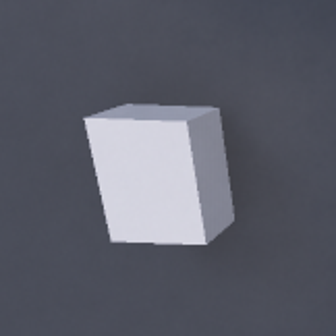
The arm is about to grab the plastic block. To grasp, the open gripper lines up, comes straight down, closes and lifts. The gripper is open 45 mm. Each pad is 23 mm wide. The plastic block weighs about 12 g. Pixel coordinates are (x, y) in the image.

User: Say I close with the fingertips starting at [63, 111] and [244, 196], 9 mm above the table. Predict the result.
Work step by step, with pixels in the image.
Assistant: Way in: clear.
The fingers overlap it by 10 mm from their tips.
Width at the pads: 31 mm
Once gripped, the pads press on it head-on.
Weight: about 12 g
Center of mass: [166, 173], 4 mm horizontally from the middle of where it's gripped
The pads can hold that.
Answer: It's held firmly, and lifts cleanly.
